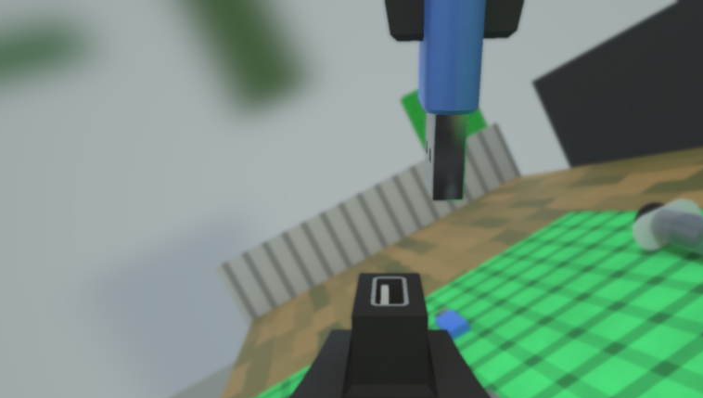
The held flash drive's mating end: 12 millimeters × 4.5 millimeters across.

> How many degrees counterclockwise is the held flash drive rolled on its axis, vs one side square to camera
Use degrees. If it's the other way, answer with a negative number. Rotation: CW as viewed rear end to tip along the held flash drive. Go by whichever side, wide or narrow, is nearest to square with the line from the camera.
+7

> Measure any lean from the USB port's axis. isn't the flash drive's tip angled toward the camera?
no

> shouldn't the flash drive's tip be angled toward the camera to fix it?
yes

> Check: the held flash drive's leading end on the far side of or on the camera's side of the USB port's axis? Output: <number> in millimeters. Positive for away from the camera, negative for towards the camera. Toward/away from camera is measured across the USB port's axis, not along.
-10.9

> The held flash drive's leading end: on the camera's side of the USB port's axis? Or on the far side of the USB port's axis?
camera's side

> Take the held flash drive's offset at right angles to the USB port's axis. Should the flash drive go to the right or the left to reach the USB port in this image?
The left

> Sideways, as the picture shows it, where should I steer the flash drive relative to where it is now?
Further left

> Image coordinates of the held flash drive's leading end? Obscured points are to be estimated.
(442, 188)

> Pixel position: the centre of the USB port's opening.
(389, 290)

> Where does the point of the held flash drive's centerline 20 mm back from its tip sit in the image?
(448, 44)

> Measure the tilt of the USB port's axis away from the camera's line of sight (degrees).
68 deg

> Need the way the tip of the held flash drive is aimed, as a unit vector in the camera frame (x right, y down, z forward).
[0.01, 0.93, 0.37]

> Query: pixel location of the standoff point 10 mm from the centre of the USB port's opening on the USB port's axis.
(389, 238)

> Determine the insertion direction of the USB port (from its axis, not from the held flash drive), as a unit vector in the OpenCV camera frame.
[0.00, 0.97, 0.23]

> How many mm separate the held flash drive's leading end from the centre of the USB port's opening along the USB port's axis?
21.0 mm

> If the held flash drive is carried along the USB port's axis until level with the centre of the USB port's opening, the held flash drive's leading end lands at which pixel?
(438, 317)
